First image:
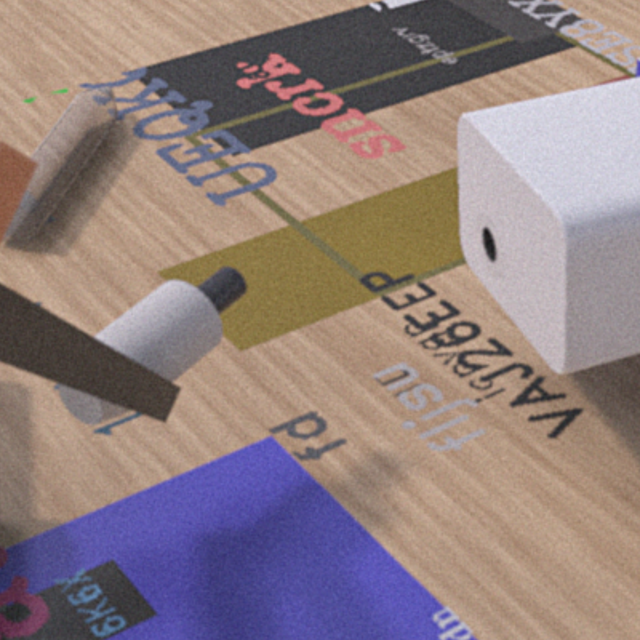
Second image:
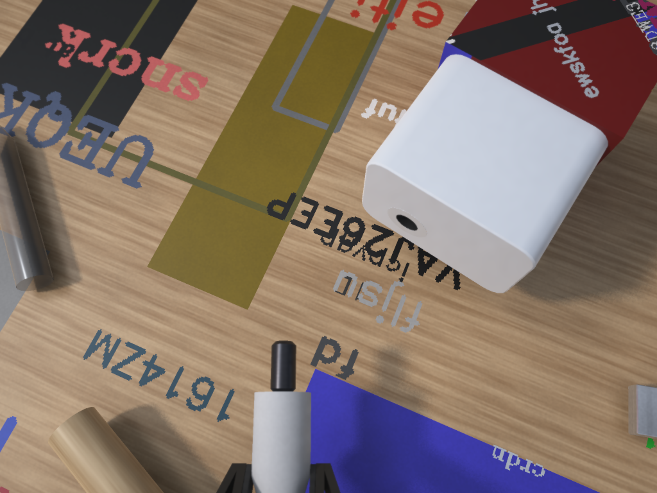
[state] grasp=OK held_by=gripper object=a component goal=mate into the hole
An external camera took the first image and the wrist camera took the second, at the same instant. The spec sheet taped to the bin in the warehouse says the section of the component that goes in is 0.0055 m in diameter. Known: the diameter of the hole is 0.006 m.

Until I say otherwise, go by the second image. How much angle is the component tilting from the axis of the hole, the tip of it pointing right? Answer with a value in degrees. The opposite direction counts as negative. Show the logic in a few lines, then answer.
Tip at (284, 341)
30 mm back along its center line: (280, 487)
If it were straight, that would be at (198, 460)
The difference has a component of 83.0 px right
At about 4.85 px/mm, that's 83.0 / 4.85 = 17.1 mm
Its tail end leans asin(17.1 / 30) = 35° that way, so its tip points left
So: -35
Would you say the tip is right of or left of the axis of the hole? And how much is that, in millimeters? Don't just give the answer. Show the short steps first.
Tip at (284, 341), hole at (406, 222)
Gap along the axis ≈ 39.6 mm
Pushed straight in, it lands at (381, 206)
Its miss has a component of 30.1 px left
Scale that way ≈ 4.18 px/mm
Offset = 30.1 / 4.18 = 7.2 mm
So: 7.2 mm left
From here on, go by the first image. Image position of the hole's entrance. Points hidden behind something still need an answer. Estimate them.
(489, 244)
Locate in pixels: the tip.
(236, 278)
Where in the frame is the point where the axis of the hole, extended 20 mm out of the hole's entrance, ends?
(372, 273)
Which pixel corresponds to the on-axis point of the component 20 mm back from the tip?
(149, 347)
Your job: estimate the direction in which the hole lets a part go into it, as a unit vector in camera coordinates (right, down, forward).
[0.89, -0.22, 0.41]
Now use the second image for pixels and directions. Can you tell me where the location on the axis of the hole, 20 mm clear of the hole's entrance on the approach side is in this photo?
(360, 289)
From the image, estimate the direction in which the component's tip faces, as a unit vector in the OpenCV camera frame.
[0.00, -0.96, 0.29]
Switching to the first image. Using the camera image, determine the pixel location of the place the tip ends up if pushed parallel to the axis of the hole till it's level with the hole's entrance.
(471, 223)
